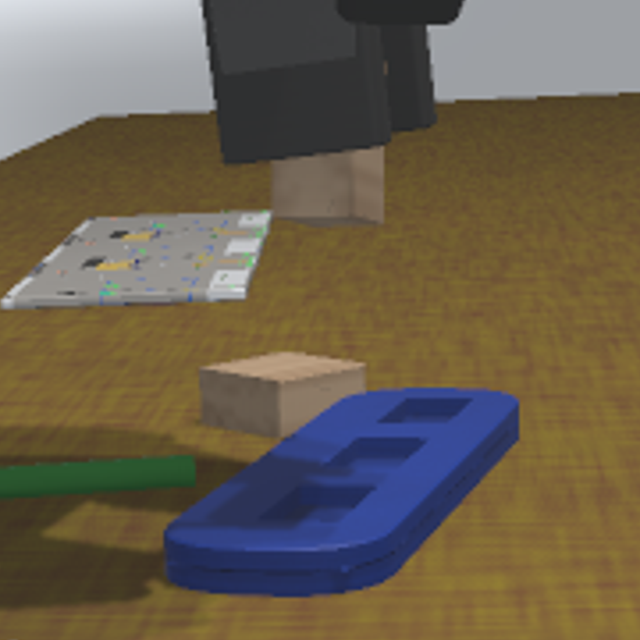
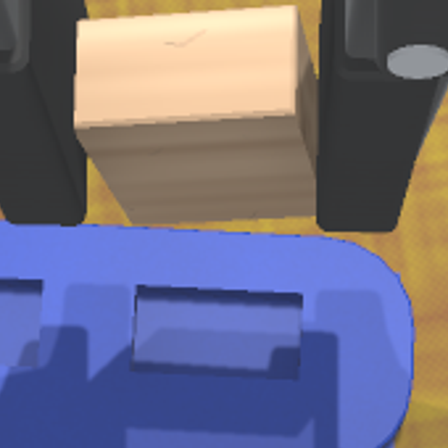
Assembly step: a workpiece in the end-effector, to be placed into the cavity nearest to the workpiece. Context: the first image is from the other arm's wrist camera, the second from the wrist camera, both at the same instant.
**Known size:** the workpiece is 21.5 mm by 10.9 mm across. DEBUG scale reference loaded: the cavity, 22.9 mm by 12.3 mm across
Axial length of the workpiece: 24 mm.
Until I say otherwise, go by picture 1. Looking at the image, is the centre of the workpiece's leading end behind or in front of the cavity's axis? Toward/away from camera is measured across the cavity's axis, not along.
in front
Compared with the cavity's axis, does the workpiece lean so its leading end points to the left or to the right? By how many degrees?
2.5° left
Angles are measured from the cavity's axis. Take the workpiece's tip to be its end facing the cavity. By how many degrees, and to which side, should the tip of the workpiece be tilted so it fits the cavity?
2.5° to the right
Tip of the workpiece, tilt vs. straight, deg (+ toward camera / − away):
9.8°
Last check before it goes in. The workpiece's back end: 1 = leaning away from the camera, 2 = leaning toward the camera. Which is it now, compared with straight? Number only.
1
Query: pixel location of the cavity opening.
[318, 502]
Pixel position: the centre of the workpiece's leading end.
[329, 221]
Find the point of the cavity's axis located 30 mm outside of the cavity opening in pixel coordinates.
[310, 298]
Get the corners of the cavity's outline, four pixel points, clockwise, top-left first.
[255, 519], [299, 484], [378, 486], [338, 522]
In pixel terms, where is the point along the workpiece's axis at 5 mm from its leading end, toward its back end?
[329, 185]
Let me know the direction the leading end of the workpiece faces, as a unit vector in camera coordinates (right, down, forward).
[0.00, 0.99, 0.12]
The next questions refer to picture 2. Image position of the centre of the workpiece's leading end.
[230, 174]
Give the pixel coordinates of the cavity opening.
[217, 332]
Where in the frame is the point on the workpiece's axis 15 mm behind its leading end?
[201, 108]
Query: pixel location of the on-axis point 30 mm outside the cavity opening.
[210, 246]
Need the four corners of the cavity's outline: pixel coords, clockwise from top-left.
[135, 284], [303, 293], [299, 380], [130, 371]
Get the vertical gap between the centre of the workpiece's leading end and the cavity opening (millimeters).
41.1
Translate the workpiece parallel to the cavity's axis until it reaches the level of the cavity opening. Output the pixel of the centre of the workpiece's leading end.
[235, 306]
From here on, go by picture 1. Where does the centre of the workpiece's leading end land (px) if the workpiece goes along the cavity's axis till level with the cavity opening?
[338, 506]
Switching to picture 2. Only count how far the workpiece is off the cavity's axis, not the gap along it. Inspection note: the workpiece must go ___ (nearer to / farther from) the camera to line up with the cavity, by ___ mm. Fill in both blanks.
Nearer to, 3.5 mm
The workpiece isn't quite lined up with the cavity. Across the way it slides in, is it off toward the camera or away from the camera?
away
